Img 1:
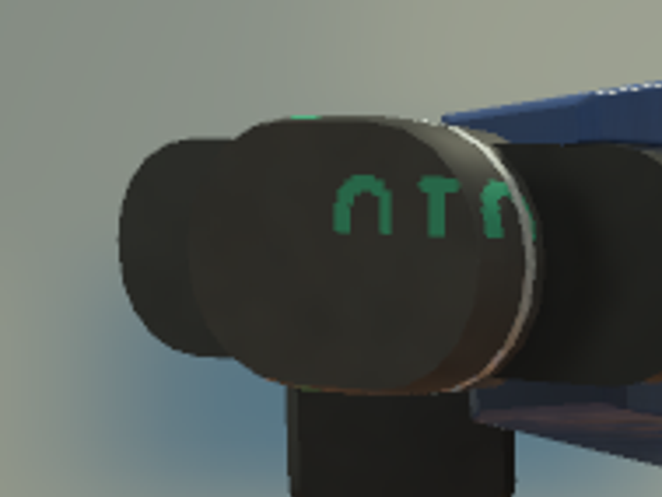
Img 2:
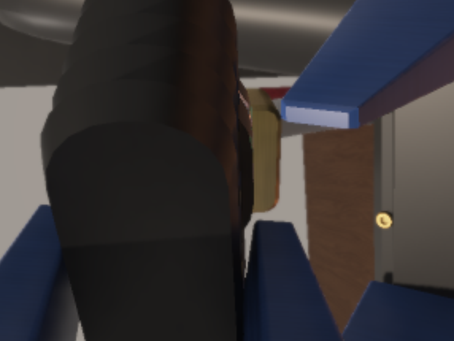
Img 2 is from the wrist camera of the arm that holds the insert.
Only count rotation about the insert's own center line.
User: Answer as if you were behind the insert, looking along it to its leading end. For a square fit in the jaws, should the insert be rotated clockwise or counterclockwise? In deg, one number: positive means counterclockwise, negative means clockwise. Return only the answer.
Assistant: -7
